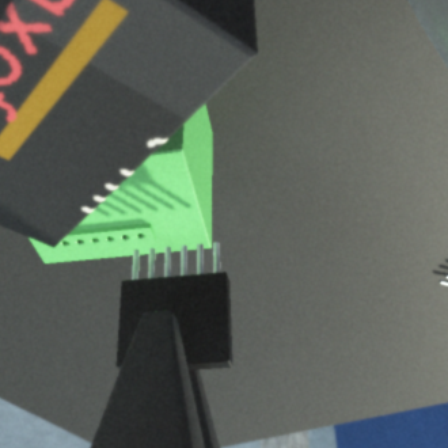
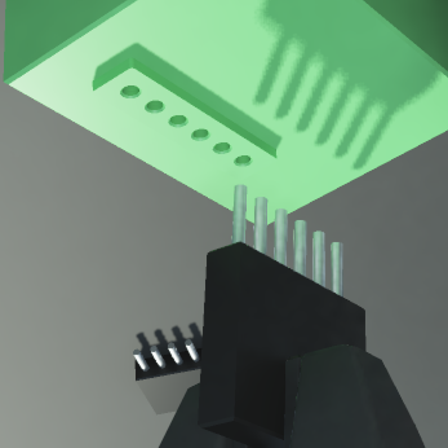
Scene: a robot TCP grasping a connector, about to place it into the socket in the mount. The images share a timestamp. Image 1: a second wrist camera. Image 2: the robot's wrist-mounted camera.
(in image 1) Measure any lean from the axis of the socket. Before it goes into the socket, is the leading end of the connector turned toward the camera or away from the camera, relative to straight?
toward
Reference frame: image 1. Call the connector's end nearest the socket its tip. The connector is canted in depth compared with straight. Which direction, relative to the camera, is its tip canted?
Toward the camera
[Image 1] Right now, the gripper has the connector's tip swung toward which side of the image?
Left
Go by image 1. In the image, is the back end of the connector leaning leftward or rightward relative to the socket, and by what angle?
Rightward, 3°
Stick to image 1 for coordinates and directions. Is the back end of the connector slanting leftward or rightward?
It slants rightward.
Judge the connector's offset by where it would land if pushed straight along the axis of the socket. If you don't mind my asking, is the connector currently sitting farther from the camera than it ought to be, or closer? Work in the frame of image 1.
closer
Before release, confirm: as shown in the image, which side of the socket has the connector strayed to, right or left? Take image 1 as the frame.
Right
